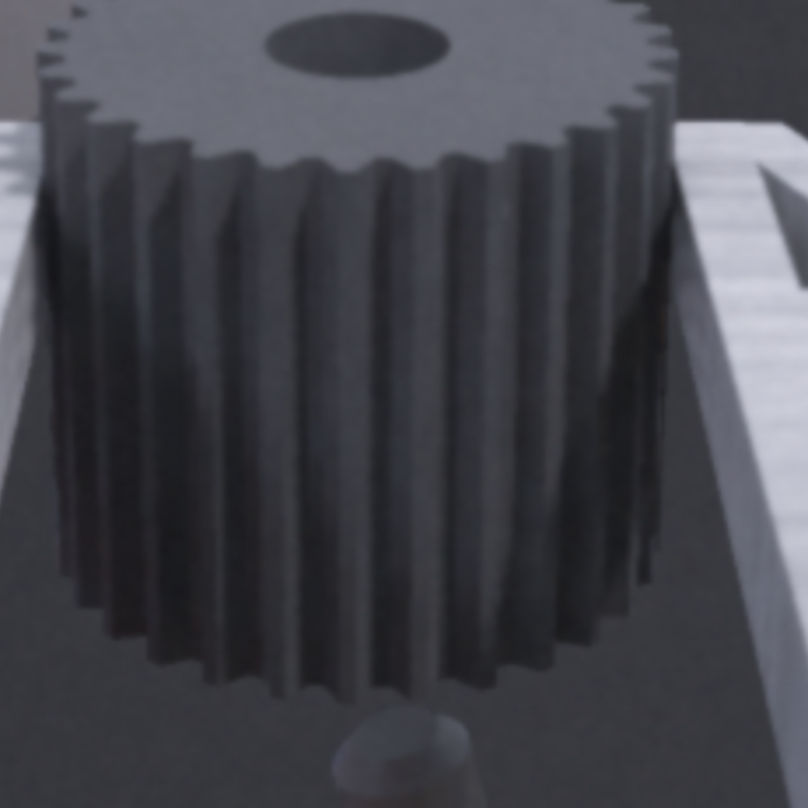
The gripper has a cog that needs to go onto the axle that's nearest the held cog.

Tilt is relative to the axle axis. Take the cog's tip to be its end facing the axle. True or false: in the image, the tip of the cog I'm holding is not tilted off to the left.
False

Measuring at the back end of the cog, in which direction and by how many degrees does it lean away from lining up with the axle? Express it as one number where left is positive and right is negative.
-13°

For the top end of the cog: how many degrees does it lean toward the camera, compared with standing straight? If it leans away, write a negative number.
+2°

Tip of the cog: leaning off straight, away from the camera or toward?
Away

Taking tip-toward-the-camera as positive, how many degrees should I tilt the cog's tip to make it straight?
2 degrees

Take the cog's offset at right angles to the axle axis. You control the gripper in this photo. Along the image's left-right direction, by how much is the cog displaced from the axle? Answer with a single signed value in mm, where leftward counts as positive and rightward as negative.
-0.7 mm

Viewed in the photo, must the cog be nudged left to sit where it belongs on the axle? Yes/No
Yes
